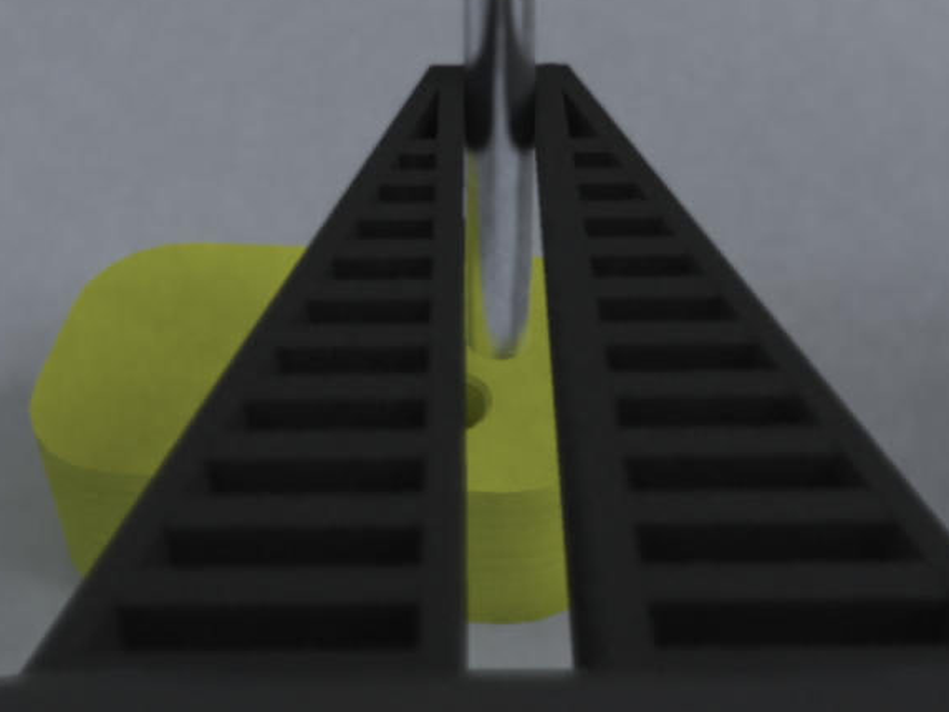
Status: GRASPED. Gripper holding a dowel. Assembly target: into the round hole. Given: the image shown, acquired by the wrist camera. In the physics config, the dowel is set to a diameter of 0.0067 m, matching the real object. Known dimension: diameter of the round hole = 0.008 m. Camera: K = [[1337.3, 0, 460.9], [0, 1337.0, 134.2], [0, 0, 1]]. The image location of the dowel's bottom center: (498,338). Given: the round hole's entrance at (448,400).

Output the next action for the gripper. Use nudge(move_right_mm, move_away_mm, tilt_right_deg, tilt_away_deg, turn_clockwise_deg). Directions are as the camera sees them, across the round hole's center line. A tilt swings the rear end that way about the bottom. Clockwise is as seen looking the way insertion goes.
nudge(-5.4, -2.3, 0, -3, 0)
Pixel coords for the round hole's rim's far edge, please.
(448,374)
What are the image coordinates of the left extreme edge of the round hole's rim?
(411,401)
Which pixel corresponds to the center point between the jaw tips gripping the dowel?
(498,94)
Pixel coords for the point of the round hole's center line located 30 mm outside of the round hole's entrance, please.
(441,173)
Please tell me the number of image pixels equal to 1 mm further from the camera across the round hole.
6.9
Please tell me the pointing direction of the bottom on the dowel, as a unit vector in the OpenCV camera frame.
[0.01, 0.85, 0.53]
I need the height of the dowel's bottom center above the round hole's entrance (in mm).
7
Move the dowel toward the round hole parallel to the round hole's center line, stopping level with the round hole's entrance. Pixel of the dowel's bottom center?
(498,384)
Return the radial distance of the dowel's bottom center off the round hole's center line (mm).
6
